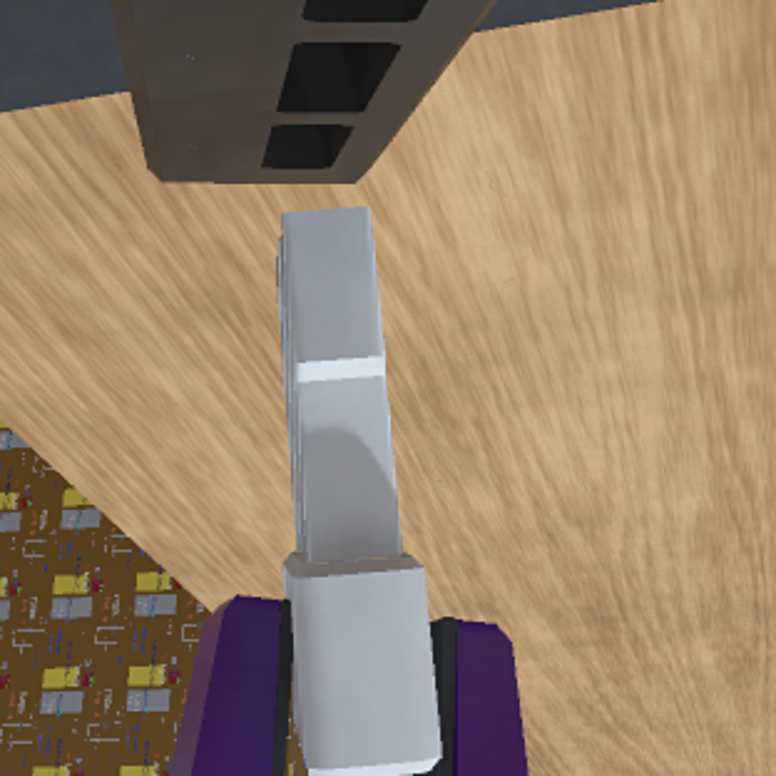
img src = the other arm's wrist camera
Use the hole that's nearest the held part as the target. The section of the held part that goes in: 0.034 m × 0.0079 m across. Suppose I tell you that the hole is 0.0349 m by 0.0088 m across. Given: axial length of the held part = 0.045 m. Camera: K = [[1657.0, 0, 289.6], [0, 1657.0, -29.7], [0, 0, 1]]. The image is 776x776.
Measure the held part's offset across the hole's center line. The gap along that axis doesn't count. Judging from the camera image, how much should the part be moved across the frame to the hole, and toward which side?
1.4 mm toward the right
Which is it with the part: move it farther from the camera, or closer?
Move it closer to the camera, 13.9 mm.
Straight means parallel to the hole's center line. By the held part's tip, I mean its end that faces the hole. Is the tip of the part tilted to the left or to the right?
The tip is tilted to the left.
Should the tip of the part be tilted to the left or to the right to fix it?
The tip should be tilted to the right.
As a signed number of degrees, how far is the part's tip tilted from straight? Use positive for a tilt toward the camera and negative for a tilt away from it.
-3°
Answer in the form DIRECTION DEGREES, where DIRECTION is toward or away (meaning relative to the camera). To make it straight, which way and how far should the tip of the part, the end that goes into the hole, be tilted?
toward 3
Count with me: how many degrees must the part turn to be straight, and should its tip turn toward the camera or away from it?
3 degrees, toward the camera.
